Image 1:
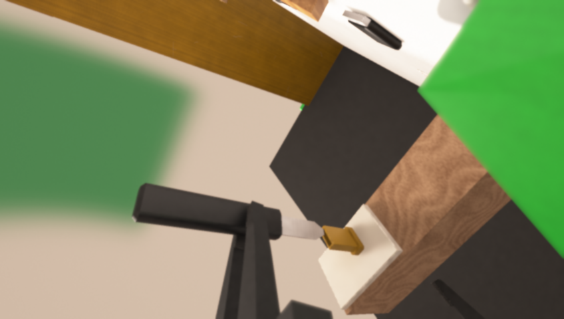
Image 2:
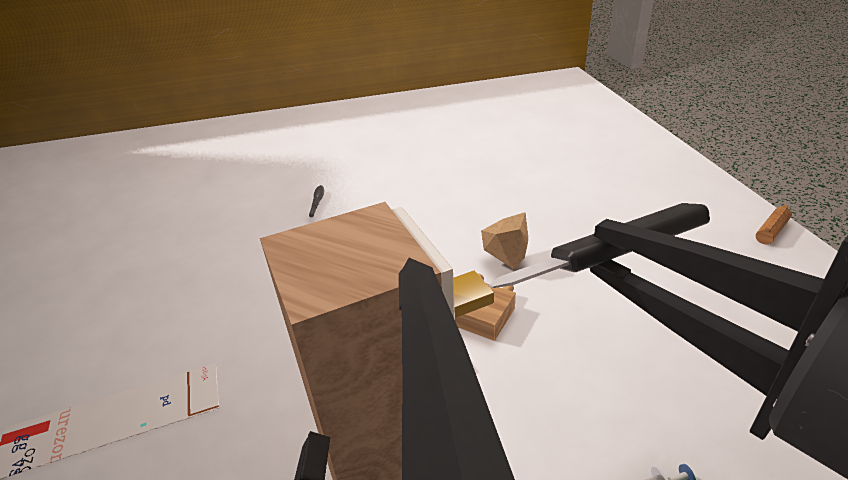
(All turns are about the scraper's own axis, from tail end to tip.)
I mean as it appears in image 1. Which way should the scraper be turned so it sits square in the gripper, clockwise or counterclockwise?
counterclockwise
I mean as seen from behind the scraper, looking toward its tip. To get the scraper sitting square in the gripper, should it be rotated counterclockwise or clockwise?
counterclockwise
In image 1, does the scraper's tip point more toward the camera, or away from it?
away
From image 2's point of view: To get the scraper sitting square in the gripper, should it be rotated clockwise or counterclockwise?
clockwise
